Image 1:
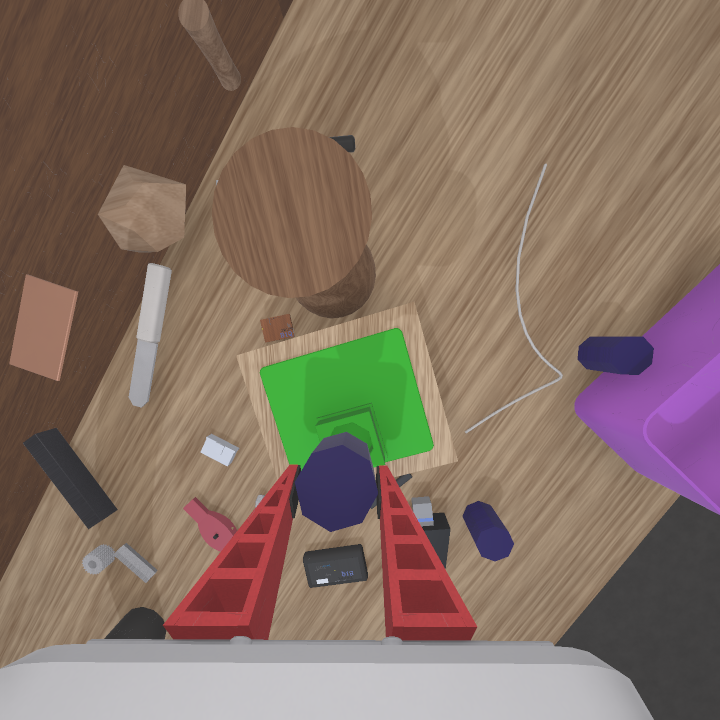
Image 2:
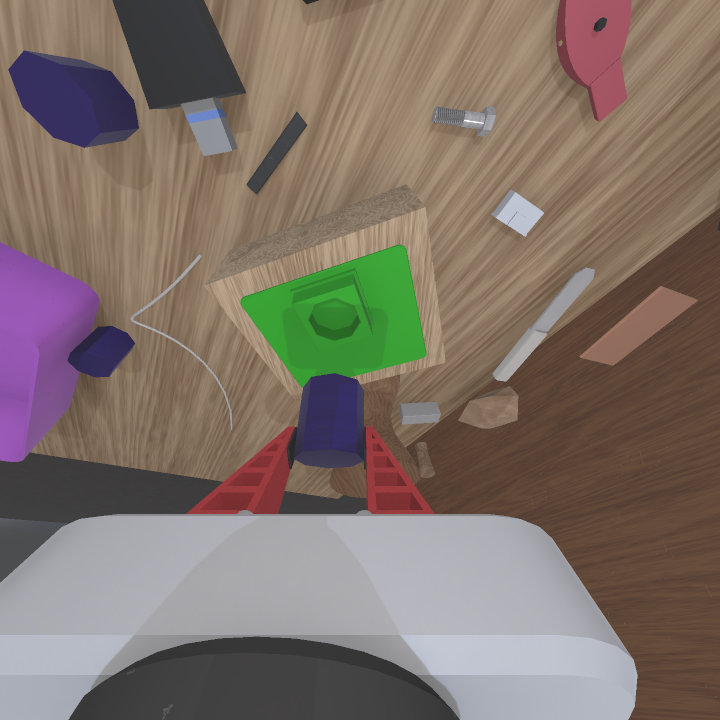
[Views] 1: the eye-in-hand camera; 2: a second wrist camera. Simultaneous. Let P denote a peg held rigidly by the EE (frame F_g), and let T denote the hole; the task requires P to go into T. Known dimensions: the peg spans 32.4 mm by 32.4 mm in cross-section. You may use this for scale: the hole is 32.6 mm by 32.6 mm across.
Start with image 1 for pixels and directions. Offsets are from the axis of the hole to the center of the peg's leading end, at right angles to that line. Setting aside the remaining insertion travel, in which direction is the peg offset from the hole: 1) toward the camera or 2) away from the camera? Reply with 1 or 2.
1
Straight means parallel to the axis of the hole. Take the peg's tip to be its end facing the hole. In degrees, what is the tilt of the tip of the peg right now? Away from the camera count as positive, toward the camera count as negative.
+12.4°
